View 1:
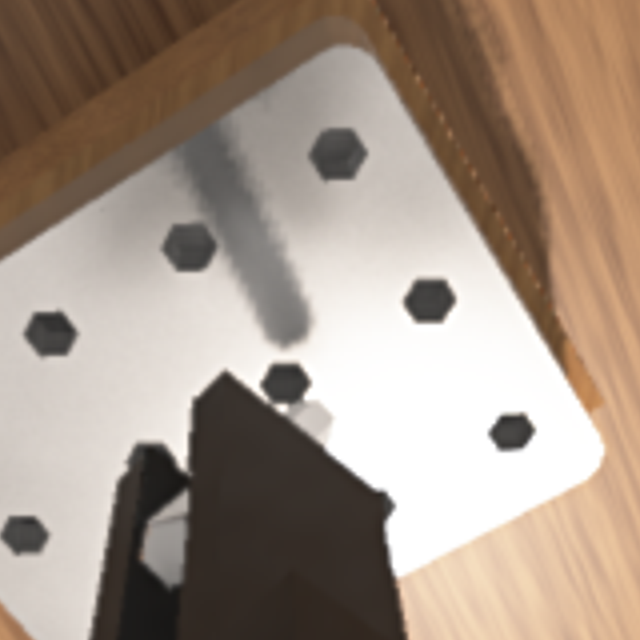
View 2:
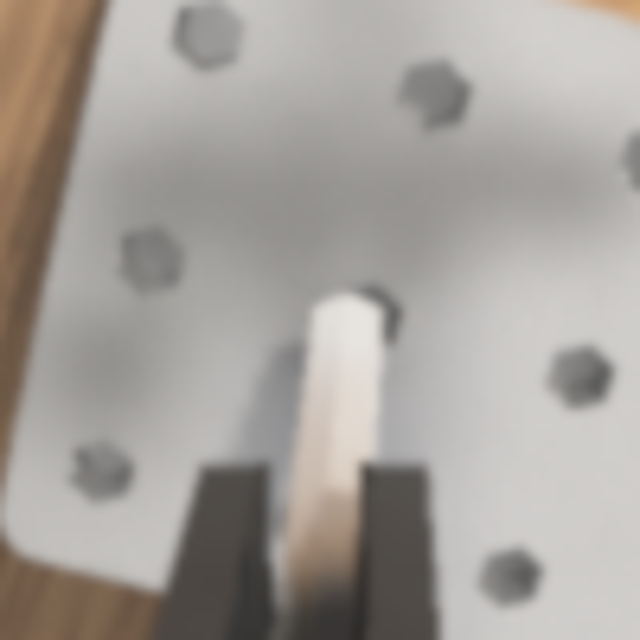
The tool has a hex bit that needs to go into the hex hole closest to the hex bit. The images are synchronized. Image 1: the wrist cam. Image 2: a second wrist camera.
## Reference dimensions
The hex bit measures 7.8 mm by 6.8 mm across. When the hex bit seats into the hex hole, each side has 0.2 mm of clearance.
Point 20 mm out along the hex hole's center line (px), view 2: (365, 373)
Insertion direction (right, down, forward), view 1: [0.00, -0.47, 0.88]
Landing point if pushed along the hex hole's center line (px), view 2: (351, 292)
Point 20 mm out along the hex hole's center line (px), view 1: (290, 448)
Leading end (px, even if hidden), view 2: (348, 320)
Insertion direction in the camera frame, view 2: [0.00, -0.46, 0.89]
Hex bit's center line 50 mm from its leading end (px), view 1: (218, 512)
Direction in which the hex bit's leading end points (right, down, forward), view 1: [0.24, -0.19, 0.95]
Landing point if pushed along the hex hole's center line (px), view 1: (308, 387)
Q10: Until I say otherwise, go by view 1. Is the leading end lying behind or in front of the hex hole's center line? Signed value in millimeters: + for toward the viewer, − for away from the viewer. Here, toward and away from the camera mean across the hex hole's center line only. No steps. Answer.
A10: -0.9
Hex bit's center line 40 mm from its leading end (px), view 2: (319, 610)
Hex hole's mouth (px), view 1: (286, 384)
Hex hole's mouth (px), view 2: (367, 318)
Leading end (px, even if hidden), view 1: (312, 423)
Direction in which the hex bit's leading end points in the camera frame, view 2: [0.05, -0.75, 0.66]
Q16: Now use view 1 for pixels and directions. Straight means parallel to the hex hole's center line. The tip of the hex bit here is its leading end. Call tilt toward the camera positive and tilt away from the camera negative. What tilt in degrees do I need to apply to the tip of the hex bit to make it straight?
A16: +18°
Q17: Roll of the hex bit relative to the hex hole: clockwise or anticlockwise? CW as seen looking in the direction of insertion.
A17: Anticlockwise
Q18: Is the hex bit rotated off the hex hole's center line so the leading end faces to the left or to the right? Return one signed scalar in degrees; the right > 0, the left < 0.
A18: 13
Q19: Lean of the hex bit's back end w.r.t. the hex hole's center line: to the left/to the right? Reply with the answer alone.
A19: Left
